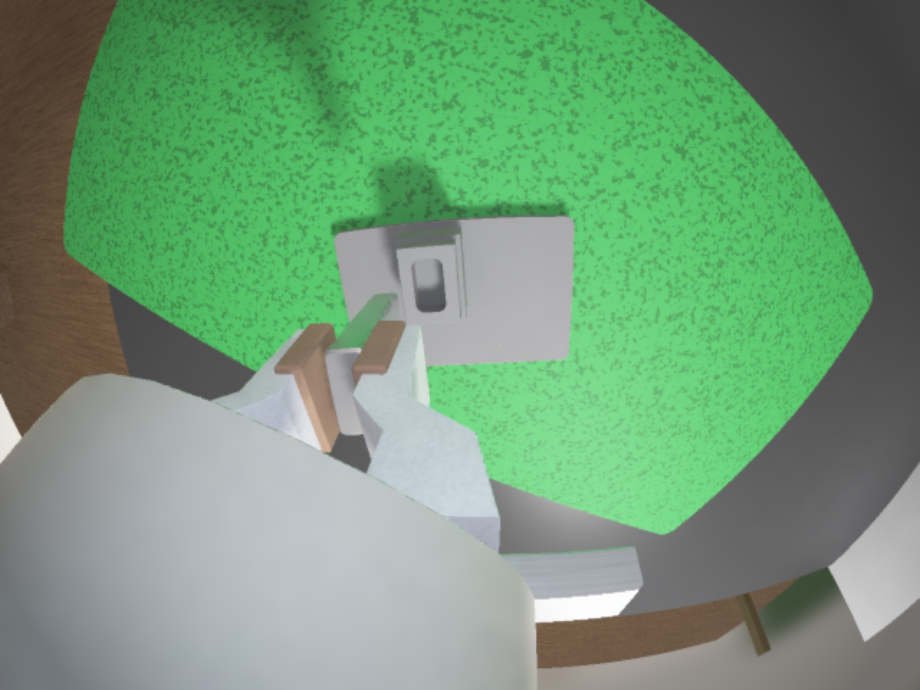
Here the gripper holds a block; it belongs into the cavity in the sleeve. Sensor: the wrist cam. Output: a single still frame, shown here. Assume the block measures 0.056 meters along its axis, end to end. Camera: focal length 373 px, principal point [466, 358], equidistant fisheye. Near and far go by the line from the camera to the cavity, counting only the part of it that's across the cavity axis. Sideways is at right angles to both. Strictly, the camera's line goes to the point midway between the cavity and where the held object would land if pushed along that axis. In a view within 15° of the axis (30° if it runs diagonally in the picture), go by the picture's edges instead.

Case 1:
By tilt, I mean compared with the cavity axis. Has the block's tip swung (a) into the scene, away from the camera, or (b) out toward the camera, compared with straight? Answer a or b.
a
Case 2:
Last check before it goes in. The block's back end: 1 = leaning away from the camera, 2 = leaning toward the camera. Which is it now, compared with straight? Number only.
2
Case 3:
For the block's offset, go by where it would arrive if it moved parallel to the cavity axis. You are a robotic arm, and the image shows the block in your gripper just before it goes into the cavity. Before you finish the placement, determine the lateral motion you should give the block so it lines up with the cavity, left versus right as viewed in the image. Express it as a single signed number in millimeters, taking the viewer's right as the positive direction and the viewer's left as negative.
+8.8 mm
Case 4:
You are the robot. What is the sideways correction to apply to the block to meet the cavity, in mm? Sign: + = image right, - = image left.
+8.8 mm
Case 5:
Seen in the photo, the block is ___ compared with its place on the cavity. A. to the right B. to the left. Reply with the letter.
B
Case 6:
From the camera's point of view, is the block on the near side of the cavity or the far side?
The far side.
